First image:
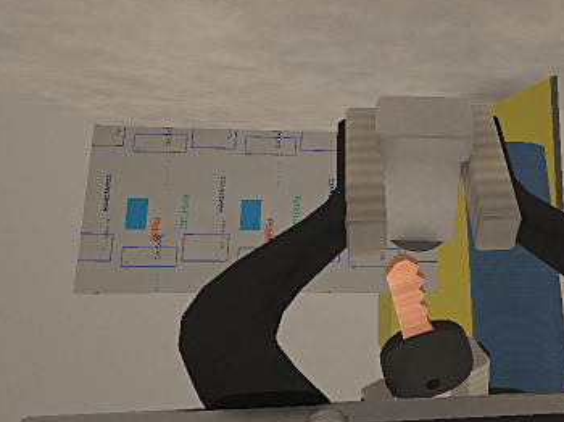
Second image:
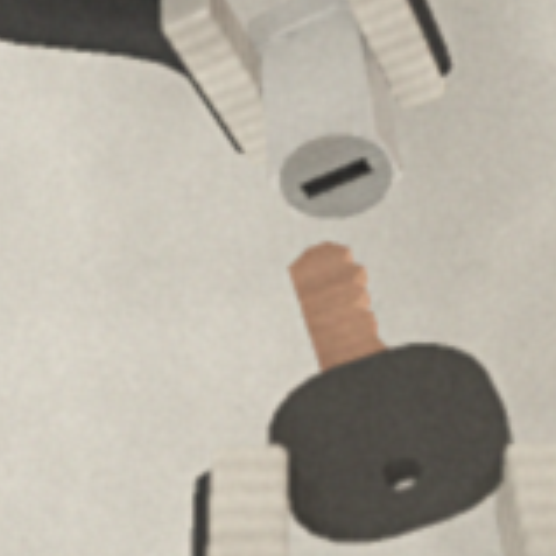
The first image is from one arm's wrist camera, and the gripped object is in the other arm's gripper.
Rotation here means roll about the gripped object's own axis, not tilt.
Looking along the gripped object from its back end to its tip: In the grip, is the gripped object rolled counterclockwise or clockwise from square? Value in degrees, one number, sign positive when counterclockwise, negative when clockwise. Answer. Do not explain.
16
